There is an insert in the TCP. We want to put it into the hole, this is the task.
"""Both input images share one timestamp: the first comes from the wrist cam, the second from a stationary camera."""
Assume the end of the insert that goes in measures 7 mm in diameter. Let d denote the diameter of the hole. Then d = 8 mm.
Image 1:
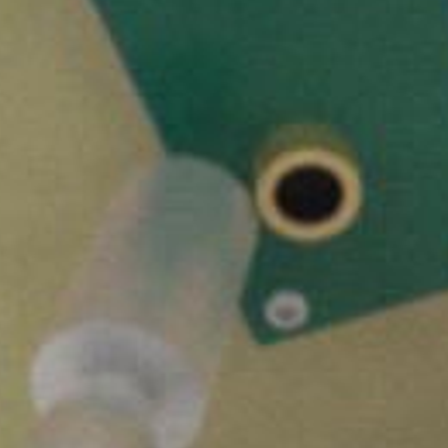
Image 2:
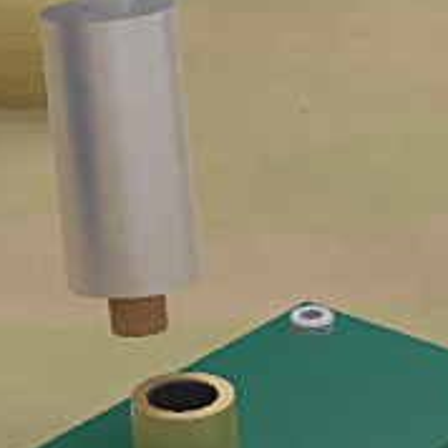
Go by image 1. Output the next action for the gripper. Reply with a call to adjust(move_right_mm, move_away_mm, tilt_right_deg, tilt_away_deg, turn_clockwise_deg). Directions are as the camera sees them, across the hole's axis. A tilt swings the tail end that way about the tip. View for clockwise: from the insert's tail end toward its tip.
adjust(13.4, 2.4, 10, 4, 0)
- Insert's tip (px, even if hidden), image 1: [194, 196]
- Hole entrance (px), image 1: [309, 195]
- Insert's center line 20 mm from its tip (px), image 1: [159, 285]
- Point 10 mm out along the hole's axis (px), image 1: [315, 241]
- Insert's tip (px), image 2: [139, 329]
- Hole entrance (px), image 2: [182, 395]
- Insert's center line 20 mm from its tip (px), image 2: [123, 168]
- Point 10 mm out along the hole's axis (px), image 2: [177, 318]
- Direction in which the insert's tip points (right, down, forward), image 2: [0.11, 0.99, 0.11]
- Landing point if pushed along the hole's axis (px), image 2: [141, 349]
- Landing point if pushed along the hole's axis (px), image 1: [194, 185]
